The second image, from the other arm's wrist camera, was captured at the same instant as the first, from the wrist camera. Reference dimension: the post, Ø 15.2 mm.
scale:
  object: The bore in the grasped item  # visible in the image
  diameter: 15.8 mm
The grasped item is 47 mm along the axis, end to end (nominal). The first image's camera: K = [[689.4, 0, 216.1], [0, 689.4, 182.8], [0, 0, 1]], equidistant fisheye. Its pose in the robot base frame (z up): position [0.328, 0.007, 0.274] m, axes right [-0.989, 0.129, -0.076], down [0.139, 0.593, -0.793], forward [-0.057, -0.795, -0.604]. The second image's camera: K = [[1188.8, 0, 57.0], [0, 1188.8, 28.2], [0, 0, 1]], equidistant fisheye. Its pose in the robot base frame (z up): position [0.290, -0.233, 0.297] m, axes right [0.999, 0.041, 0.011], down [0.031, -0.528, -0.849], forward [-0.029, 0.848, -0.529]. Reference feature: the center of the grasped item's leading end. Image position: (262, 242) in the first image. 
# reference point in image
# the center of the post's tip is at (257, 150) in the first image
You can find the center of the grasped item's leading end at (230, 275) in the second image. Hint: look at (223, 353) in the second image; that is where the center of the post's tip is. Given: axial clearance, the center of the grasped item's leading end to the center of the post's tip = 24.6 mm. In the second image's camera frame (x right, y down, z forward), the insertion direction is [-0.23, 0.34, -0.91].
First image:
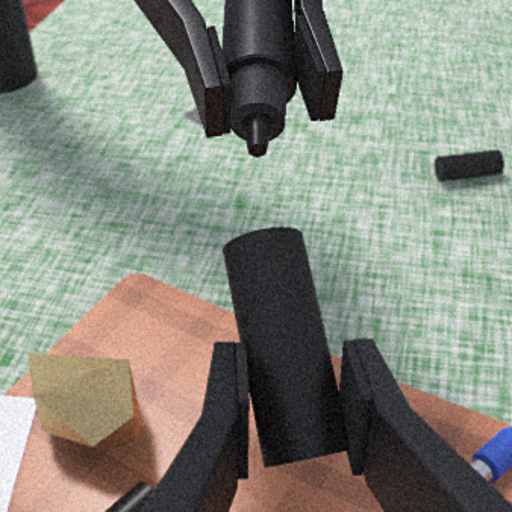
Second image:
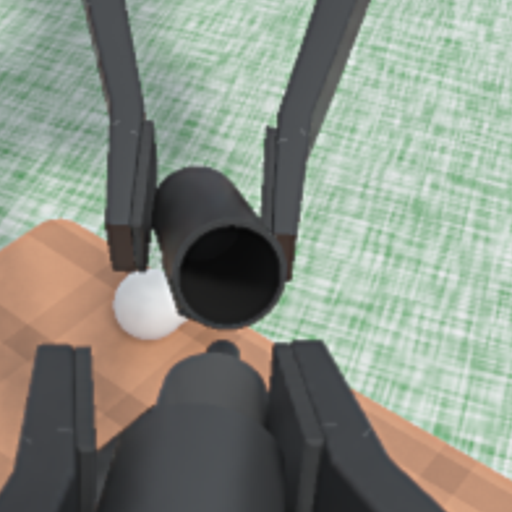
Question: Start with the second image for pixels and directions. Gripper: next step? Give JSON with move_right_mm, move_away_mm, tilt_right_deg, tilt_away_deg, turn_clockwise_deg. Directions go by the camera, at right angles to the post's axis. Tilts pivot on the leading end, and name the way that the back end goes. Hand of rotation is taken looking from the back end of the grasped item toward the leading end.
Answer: {"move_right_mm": 1.1, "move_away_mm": -3.2, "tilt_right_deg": 11, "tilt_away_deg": -19, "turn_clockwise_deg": 0}
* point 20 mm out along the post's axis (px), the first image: (256, 216)
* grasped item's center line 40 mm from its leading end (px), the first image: (300, 424)
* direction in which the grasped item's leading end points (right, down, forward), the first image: [-0.18, -0.90, 0.40]
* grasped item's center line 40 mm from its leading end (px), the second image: (200, 219)
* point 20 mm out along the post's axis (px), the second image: (237, 274)
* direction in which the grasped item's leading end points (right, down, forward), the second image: [0.00, 0.06, -1.00]
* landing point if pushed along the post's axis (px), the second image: (211, 370)
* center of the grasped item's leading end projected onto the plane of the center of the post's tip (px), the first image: (263, 159)

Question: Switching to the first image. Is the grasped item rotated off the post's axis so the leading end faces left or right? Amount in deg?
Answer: left, 12°

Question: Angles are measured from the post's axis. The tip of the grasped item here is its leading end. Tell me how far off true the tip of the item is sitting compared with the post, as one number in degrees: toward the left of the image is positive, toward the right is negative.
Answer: 12°
